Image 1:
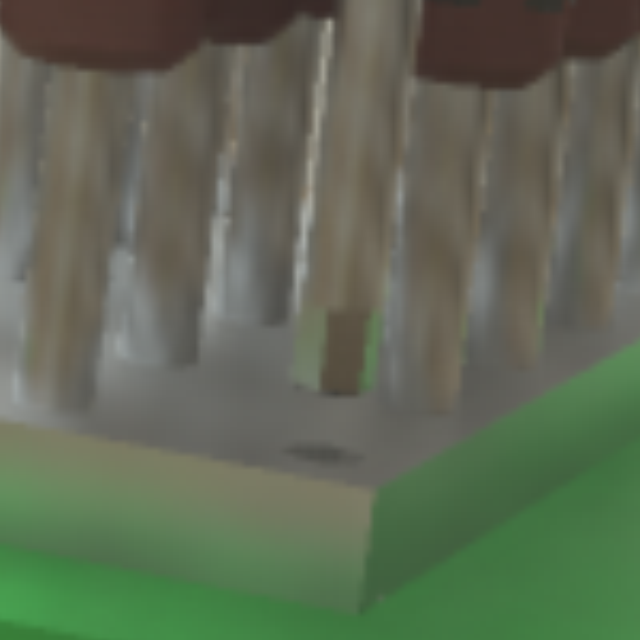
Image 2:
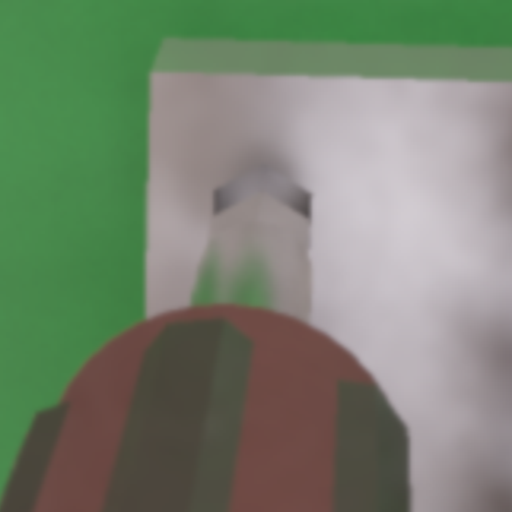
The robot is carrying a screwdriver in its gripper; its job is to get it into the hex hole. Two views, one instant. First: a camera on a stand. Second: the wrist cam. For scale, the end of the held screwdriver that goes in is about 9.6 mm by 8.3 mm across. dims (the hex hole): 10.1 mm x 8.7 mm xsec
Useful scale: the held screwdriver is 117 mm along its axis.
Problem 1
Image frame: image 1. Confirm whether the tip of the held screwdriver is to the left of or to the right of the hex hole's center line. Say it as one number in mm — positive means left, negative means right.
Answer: 0.2
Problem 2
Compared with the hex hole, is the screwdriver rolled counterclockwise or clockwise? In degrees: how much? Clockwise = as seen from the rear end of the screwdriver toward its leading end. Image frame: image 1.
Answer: 0°
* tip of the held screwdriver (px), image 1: [331, 388]
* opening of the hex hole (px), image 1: [325, 454]
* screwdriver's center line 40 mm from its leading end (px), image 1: [374, 40]
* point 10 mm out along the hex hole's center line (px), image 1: [335, 367]
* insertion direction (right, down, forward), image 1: [-0.12, 0.99, 0.06]
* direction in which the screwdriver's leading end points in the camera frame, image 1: [-0.12, 0.99, 0.06]
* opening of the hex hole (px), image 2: [261, 219]
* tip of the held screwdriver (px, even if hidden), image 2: [260, 243]
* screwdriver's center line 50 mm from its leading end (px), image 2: [227, 452]
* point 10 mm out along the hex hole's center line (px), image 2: [256, 251]
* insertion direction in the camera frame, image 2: [0.13, -0.44, 0.89]
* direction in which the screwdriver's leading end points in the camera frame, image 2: [0.13, -0.44, 0.89]
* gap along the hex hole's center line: 7.5 mm
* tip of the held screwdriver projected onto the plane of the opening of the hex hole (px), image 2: [263, 219]
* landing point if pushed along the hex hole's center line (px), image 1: [323, 454]
